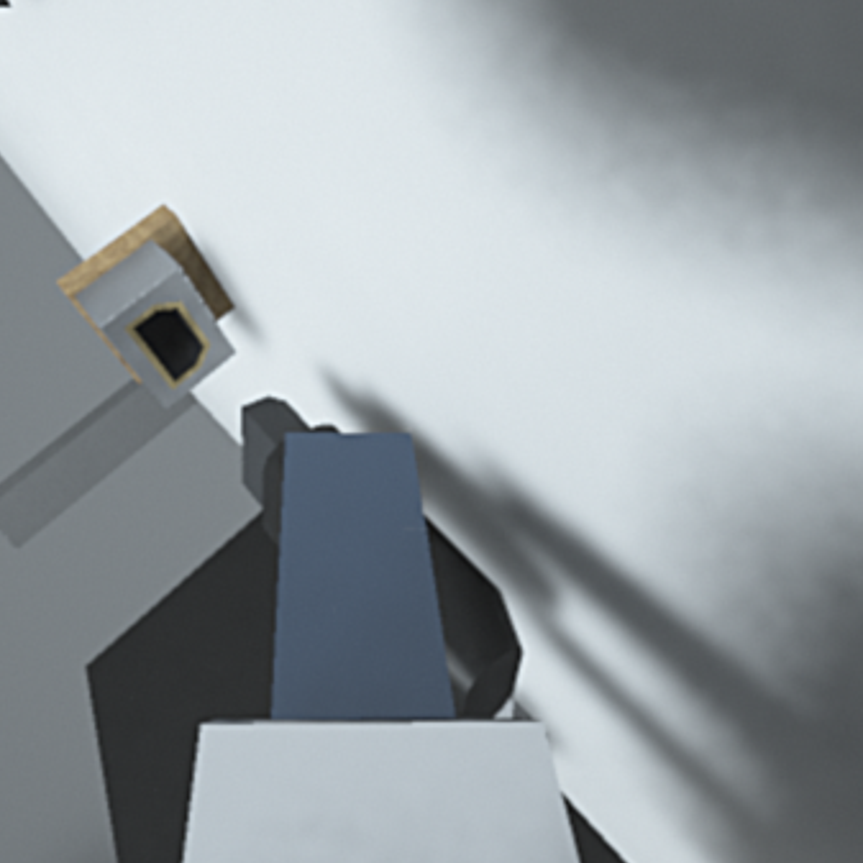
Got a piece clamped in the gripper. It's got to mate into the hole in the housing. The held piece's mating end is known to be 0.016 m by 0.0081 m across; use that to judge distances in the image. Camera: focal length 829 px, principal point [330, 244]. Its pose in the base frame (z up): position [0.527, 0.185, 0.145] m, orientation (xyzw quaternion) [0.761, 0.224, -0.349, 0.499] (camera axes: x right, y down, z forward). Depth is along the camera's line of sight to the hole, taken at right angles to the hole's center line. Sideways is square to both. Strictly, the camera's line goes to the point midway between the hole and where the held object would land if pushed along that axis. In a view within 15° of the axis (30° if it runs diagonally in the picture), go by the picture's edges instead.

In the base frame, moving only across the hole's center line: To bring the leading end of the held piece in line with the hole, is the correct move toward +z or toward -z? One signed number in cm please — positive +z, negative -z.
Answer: 0.08
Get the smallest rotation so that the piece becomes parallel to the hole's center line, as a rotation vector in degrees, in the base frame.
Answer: [0, 0, 3]
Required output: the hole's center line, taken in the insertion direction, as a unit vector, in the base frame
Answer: [-0.86, -0.51, 0.00]
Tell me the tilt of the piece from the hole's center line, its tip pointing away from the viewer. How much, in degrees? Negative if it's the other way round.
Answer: -3
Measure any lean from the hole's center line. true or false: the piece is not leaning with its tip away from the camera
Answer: true
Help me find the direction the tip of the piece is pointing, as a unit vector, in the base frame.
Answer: [-0.88, -0.47, 0.00]
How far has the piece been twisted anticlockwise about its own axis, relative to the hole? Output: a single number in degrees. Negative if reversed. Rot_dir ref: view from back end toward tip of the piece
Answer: -26
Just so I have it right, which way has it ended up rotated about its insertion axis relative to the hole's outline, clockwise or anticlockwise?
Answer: Clockwise
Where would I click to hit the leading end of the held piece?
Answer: [262, 435]
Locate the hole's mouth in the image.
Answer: [172, 341]
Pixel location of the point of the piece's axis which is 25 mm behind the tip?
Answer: [356, 540]
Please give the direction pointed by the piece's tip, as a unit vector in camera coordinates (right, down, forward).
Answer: [-0.58, -0.42, 0.70]
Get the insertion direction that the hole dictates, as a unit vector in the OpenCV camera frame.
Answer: [-0.56, -0.39, 0.73]
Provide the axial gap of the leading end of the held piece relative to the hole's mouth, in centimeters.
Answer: 3.27 cm
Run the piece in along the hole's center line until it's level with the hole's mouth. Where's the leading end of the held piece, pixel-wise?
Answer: [176, 338]
